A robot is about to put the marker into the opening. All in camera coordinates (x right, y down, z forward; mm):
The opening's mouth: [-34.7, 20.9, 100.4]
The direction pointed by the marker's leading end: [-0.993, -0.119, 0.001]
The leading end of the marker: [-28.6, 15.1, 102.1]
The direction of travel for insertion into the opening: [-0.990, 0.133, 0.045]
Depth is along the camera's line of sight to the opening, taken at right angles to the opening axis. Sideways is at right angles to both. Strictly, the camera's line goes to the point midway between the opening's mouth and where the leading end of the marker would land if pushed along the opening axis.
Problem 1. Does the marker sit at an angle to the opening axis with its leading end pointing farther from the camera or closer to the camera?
Closer
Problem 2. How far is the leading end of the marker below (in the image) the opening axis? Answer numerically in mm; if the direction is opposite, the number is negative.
-5.2
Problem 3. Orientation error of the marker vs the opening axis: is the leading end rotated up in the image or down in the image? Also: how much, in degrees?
Up, 14 degrees
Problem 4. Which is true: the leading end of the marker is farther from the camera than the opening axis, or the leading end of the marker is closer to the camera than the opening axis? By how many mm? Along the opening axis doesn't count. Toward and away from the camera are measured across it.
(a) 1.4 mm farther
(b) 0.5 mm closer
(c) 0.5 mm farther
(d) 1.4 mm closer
a
